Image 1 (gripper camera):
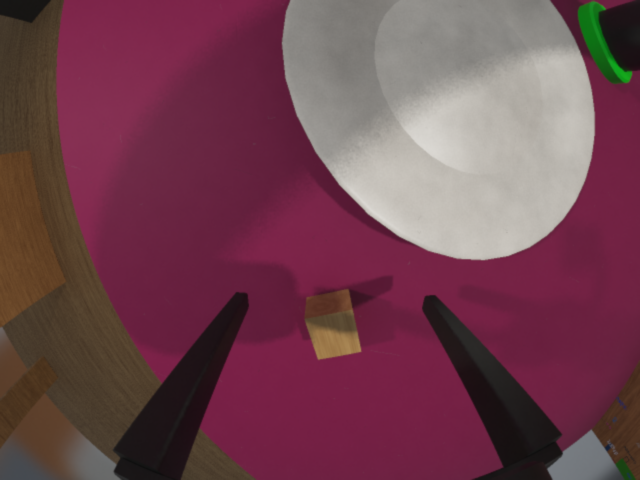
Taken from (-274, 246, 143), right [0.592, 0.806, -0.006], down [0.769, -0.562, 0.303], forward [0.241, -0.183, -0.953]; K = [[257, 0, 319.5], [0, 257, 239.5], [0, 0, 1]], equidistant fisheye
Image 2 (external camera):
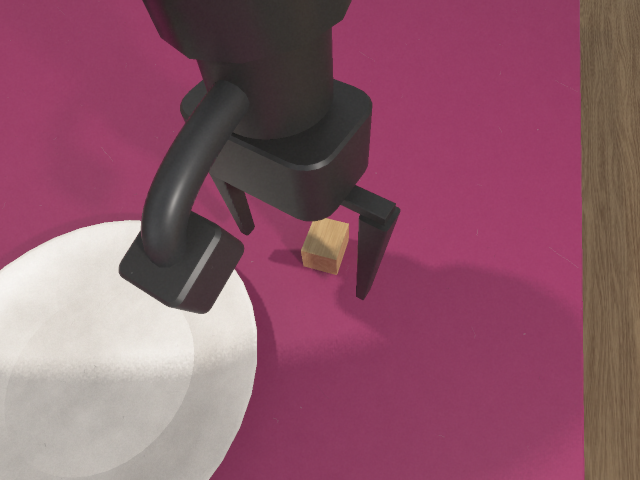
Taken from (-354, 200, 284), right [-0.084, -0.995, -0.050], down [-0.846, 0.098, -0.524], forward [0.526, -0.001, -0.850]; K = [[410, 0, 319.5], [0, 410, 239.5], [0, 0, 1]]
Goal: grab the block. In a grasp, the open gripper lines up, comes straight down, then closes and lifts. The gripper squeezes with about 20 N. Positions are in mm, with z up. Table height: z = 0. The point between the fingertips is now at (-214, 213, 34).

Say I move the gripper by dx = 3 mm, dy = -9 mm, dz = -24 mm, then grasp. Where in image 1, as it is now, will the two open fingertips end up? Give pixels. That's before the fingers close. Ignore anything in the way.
(250, 290) and (399, 293)

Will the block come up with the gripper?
No.
